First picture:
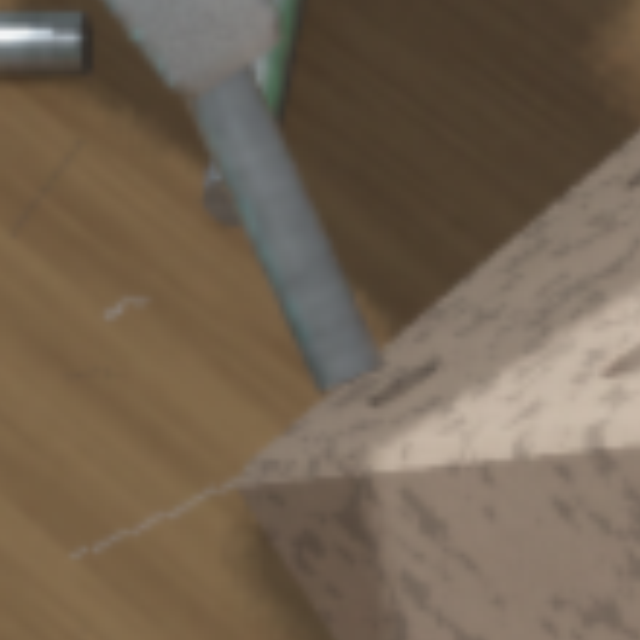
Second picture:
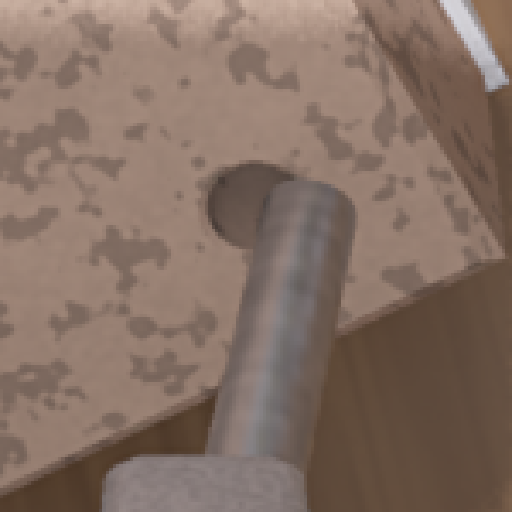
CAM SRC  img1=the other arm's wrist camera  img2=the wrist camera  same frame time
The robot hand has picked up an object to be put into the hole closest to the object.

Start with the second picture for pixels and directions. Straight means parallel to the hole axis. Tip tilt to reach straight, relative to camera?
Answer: 17° away from the camera.
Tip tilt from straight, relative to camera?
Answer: 17° toward the camera.
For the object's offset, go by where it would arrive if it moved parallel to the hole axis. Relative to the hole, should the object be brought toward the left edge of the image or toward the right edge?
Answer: It should be brought toward the left edge.
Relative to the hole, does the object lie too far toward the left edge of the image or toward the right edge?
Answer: It lies too far toward the right edge.
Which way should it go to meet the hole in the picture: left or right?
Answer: Left
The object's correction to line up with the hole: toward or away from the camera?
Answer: Away
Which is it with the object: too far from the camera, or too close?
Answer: Too close to the camera, 1.2 mm.
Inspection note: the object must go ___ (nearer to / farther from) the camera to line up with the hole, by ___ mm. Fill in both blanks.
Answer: Farther from, 1.2 mm
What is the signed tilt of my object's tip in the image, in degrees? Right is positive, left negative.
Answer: 8°
